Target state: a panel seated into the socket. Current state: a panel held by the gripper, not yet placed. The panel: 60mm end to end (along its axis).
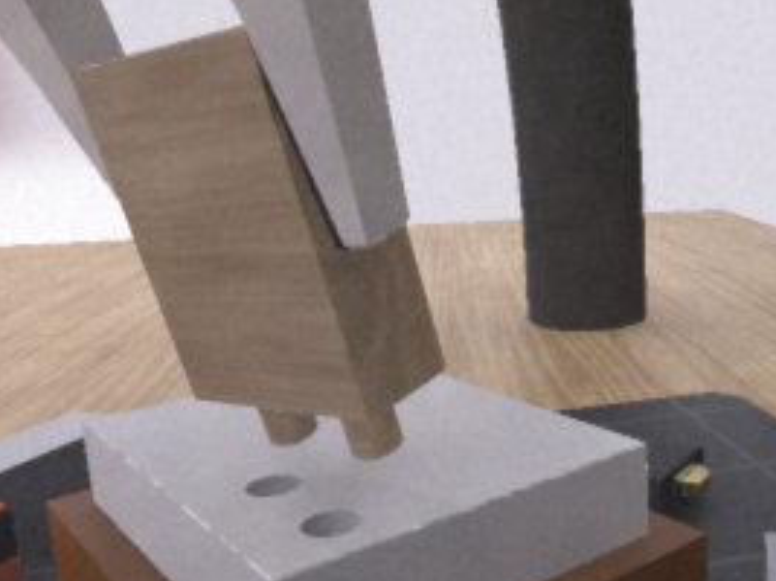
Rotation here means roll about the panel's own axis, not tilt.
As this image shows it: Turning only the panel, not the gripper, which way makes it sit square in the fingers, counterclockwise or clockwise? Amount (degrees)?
Clockwise, 3°
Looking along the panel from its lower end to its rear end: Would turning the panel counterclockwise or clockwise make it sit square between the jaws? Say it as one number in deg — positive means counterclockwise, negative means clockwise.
3
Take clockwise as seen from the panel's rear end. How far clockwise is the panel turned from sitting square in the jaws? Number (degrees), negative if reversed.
-3
